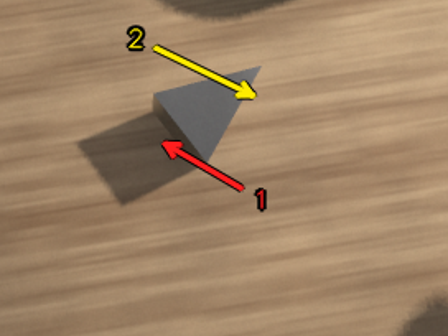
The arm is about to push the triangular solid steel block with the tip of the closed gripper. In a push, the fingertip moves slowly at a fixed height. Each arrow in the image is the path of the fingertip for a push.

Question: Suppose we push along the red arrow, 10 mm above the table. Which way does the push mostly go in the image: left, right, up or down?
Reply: left

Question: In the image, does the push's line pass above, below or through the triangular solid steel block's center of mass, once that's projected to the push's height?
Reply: Below it

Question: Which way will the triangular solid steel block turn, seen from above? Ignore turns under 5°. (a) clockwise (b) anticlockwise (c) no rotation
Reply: a
